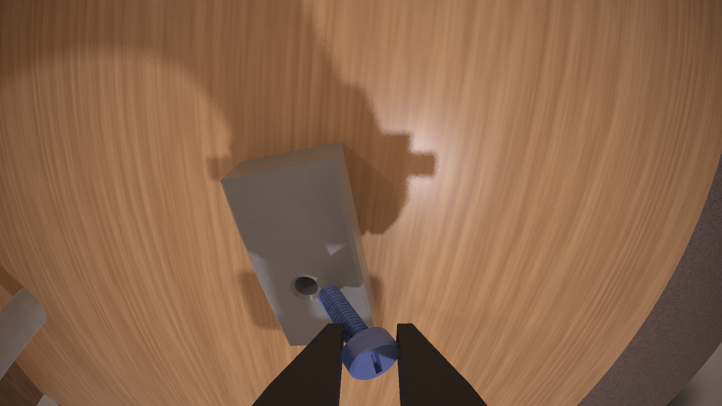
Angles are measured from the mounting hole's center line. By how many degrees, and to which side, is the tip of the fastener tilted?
28° to the left
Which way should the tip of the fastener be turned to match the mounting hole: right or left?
Right
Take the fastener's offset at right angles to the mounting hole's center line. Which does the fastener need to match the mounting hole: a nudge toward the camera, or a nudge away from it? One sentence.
It needs a nudge away from the camera.
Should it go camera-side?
No.
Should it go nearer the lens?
No
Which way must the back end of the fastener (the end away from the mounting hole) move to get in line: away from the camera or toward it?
Away from the camera
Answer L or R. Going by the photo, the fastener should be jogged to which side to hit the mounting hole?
L
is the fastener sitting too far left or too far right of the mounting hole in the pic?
too far right
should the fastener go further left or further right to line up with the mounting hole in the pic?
further left
